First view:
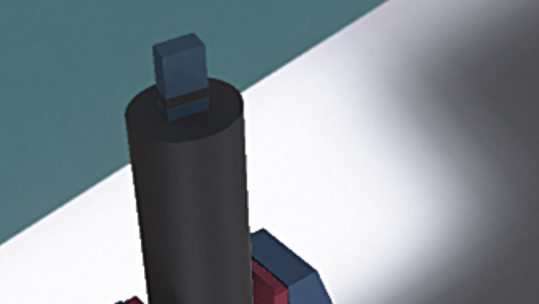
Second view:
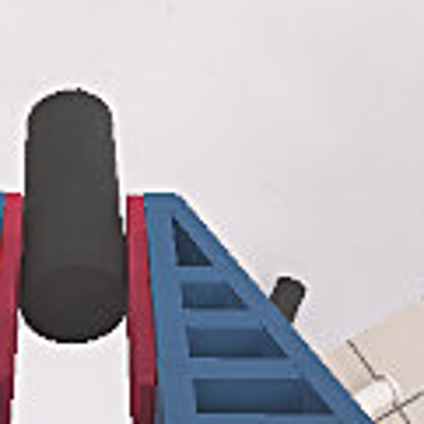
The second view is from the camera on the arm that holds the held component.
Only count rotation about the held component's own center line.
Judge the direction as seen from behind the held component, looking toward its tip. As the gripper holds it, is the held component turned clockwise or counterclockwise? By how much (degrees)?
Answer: counterclockwise, 13 degrees

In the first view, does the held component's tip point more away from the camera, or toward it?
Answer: toward
